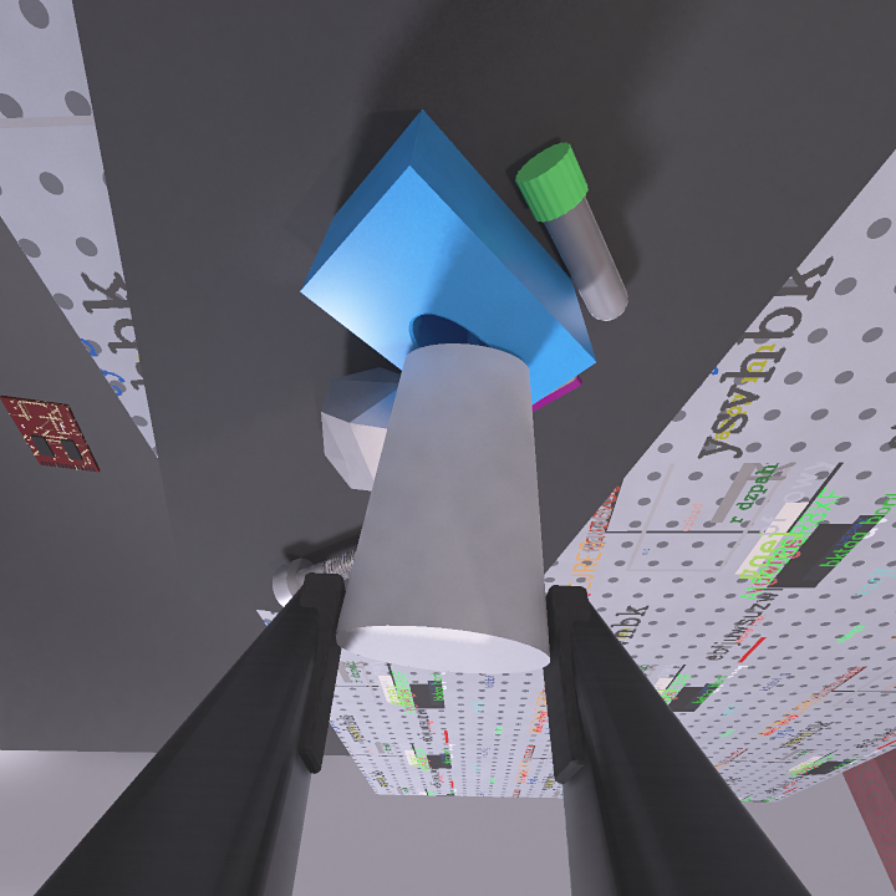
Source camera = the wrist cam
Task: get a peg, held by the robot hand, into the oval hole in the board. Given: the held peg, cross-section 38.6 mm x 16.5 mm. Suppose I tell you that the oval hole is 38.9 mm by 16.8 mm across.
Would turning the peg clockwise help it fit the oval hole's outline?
Yes.

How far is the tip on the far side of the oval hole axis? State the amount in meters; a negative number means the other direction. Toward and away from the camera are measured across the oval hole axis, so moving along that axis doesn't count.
0.0013

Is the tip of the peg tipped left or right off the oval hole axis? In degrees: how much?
Right, 3 degrees

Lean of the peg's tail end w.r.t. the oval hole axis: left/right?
Left

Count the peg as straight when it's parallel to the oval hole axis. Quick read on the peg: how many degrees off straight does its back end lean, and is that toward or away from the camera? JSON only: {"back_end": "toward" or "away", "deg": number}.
{"back_end": "toward", "deg": 3}

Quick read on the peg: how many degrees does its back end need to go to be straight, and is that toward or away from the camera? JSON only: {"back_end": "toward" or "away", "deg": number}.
{"back_end": "away", "deg": 3}

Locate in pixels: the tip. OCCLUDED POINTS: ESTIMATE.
(466, 367)

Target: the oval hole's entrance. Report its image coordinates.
(462, 359)

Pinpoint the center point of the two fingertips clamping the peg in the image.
(445, 596)

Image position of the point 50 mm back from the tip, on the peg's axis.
(456, 486)

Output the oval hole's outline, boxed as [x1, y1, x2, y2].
[412, 316, 507, 396]

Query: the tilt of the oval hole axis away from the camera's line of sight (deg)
36 degrees

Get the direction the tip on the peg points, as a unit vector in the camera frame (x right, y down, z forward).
[0.08, -0.68, 0.73]

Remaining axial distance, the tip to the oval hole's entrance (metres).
0.0024 m

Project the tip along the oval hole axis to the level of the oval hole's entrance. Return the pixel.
(466, 362)
